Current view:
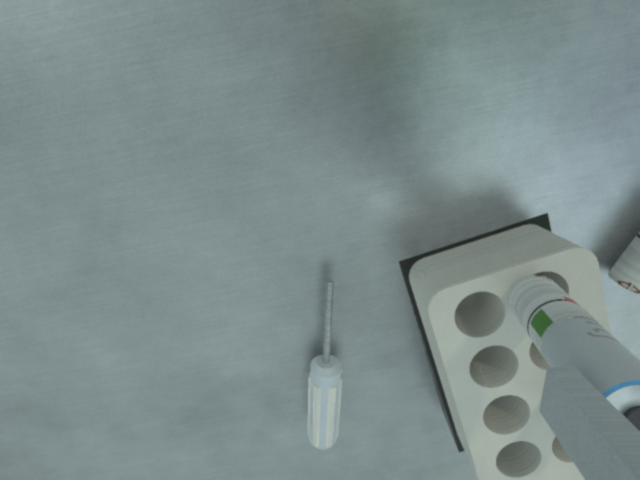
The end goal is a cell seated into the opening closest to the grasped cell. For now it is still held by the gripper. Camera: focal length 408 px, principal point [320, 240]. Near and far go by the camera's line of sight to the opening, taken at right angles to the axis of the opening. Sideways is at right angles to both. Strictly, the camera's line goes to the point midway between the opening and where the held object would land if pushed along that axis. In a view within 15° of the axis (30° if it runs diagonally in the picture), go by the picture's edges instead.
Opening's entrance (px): [542, 295]
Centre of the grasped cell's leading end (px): [533, 297]
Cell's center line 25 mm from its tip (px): [561, 329]
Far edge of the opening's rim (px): [560, 309]
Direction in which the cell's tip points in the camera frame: [0.14, -0.27, 0.95]
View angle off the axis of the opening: 37 degrees
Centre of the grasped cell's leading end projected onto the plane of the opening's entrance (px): [530, 295]
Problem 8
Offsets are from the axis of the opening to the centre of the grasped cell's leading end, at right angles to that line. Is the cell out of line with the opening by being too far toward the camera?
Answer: Yes
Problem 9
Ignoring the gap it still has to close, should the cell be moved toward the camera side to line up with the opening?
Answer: No
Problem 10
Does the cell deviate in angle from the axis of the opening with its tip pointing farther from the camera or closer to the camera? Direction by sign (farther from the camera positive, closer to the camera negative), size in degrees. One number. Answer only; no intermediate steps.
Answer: 7
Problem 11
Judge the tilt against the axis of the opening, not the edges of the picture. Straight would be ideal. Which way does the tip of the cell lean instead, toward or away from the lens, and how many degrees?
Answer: Away from the lens, 7°
